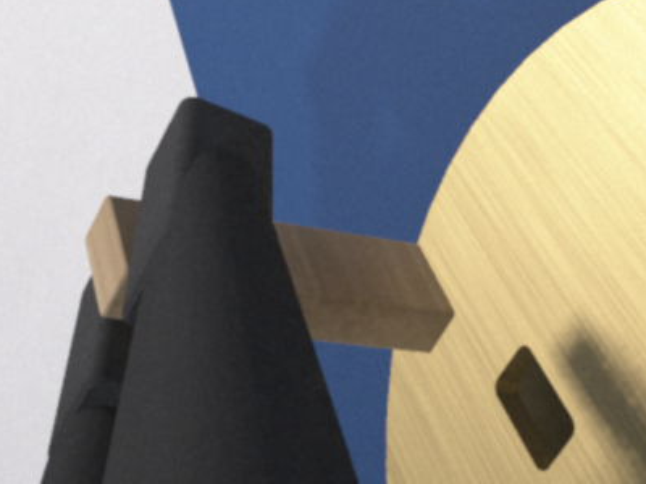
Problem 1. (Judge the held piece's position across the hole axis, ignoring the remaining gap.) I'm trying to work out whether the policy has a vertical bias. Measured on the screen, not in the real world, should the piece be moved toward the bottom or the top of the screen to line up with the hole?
Bottom

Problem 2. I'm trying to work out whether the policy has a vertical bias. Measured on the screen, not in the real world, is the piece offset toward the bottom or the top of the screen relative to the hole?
Top

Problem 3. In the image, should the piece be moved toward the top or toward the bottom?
Bottom

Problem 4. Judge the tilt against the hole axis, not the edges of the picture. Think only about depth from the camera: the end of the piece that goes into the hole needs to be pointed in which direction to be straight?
Away from the camera

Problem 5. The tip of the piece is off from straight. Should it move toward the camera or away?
away
